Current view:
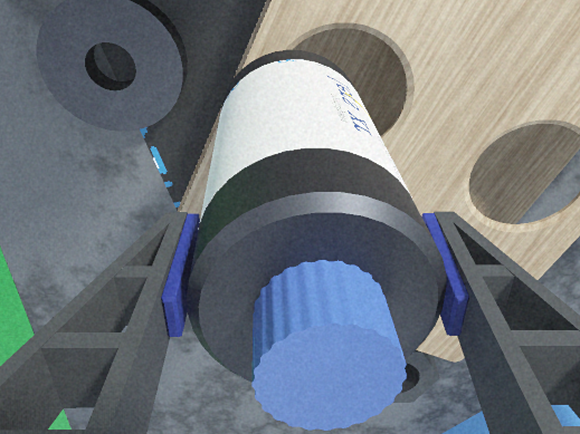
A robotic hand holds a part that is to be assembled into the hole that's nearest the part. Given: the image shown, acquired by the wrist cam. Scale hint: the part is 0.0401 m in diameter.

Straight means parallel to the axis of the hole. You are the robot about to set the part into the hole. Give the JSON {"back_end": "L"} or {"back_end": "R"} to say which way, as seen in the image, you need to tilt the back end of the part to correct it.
{"back_end": "L"}

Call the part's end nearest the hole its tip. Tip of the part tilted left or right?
Left

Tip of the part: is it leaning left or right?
Left.

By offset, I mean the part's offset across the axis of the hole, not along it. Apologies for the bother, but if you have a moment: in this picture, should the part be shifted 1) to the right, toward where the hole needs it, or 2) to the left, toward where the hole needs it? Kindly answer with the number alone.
1

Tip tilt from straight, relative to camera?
2.2° away from the camera.
